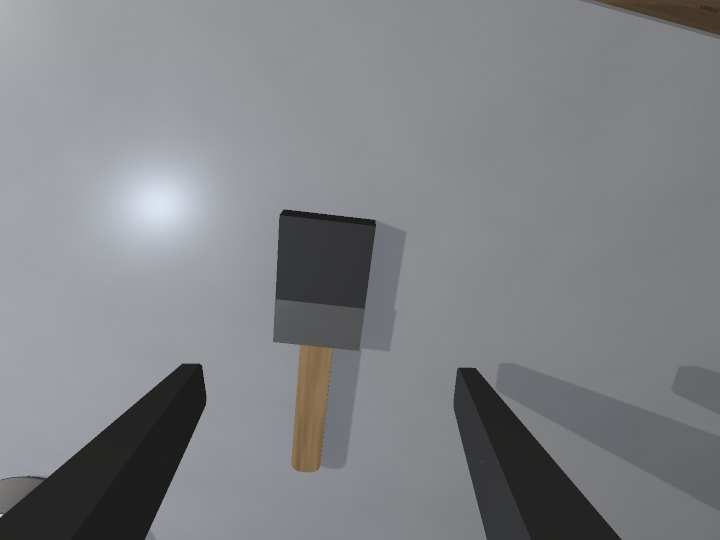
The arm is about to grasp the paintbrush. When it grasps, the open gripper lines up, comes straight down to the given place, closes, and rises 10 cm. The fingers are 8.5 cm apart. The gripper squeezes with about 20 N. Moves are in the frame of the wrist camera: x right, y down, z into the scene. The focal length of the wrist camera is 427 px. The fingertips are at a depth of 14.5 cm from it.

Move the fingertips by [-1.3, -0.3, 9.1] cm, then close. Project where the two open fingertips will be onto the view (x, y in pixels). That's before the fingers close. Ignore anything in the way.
[240, 333] and [394, 336]

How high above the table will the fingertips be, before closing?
0.9 cm

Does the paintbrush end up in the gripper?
Yes
